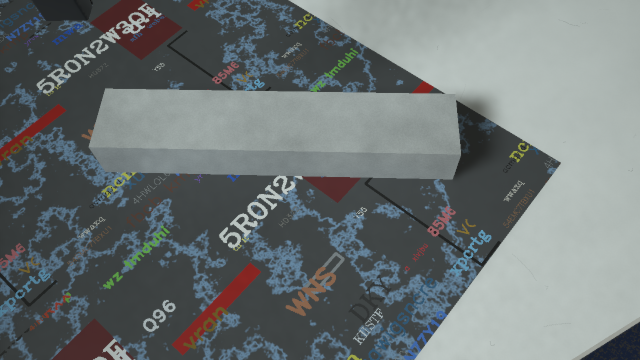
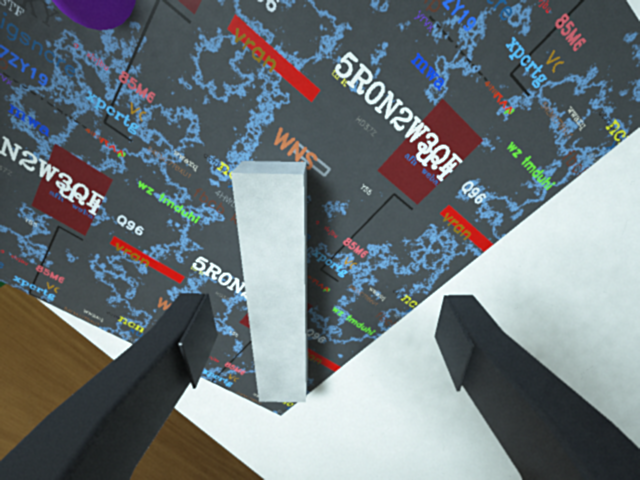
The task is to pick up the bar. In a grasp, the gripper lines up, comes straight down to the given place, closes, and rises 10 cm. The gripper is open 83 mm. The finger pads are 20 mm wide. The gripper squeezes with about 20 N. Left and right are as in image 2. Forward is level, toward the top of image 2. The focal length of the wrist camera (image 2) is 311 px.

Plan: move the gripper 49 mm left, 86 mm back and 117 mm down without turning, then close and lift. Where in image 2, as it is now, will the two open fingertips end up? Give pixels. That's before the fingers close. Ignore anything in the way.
(215, 296) and (315, 297)

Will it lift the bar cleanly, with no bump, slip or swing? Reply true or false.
true

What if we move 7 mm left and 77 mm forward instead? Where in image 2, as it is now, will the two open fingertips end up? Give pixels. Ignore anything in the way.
(136, 81) and (465, 78)

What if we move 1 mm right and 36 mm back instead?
(230, 379) and (426, 381)
